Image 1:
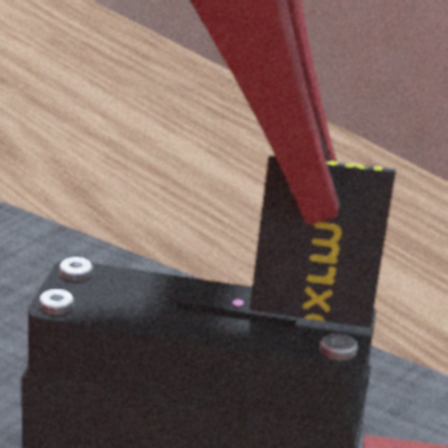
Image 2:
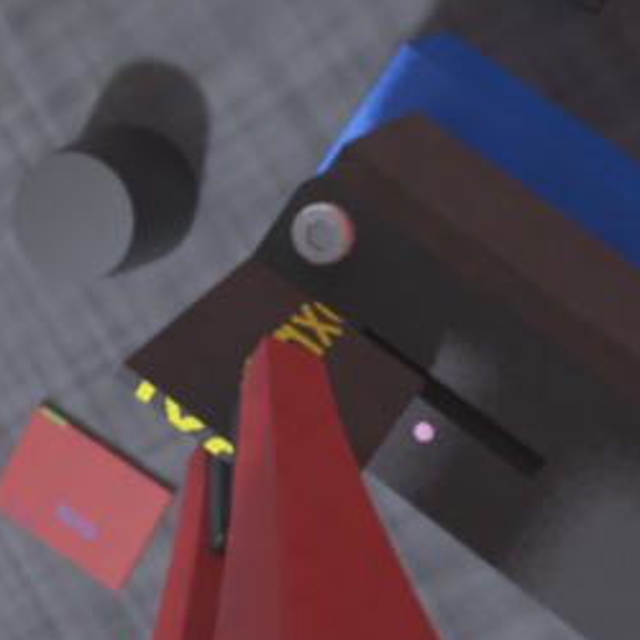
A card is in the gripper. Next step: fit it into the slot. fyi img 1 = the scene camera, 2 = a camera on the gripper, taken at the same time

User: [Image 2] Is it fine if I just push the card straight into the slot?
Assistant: Not yet. Tilt the card's back end 6 degrees right and 8 degrees up in the image, pivoting on its leading end. Move the card 12.5 mm right and 8.4 mm down in the image. Then guide it straight in.
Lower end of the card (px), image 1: [309, 317]
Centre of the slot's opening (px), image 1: [234, 314]
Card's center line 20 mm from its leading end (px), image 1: [323, 222]
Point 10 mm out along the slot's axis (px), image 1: [237, 272]
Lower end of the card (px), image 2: [333, 323]
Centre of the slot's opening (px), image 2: [446, 401]
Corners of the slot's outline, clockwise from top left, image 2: [363, 323], [547, 460], [531, 481], [348, 344]
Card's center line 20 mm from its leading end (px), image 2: [266, 395]
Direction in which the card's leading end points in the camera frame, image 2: [0.39, -0.25, 0.89]
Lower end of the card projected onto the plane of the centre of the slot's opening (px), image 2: [337, 319]
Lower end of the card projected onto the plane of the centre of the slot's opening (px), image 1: [308, 326]
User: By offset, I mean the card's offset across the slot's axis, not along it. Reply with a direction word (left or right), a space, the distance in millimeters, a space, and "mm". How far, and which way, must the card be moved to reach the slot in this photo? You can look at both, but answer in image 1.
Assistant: left 15.0 mm
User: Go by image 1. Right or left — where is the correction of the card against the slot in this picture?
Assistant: Left
